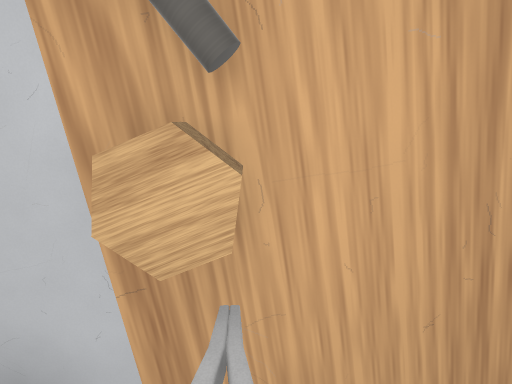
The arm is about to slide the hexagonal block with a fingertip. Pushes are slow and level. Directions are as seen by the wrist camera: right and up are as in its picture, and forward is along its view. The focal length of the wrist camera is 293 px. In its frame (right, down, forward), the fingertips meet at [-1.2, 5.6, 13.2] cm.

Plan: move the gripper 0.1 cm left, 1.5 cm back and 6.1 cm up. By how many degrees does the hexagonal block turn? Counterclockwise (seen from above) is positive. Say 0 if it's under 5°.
43

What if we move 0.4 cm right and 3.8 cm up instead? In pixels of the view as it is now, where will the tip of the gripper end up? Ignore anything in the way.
[238, 232]

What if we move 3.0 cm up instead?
[230, 250]

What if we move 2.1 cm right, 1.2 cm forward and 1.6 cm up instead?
[274, 274]
